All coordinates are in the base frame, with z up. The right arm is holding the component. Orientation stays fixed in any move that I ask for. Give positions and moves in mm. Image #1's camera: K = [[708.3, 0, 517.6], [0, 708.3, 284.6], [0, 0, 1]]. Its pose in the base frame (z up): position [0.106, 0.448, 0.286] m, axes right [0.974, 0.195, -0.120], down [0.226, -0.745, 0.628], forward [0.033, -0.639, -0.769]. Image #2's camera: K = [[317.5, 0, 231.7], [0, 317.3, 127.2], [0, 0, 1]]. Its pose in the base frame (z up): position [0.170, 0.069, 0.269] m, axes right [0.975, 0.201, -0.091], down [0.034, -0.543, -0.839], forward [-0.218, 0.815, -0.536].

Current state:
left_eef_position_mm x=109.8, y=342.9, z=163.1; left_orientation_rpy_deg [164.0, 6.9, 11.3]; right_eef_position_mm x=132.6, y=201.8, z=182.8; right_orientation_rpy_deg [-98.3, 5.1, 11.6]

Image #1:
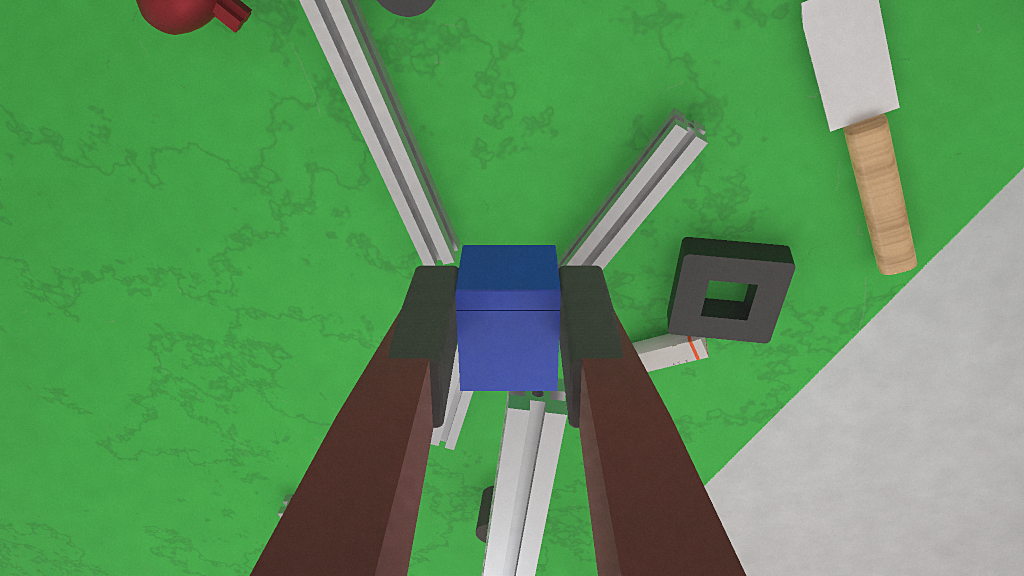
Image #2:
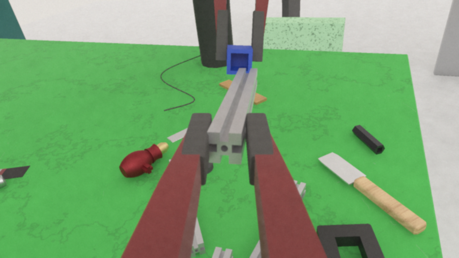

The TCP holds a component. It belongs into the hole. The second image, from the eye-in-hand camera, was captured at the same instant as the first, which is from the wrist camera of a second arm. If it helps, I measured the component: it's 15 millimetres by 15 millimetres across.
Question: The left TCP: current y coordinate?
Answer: 342.9

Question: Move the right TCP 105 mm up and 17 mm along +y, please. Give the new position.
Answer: x=132.6, y=218.8, z=287.8

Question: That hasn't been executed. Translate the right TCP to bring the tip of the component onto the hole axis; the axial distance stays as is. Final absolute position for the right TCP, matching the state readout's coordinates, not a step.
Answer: x=126.3, y=202.2, z=192.6

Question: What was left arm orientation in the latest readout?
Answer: [164.0, 6.9, 11.3]
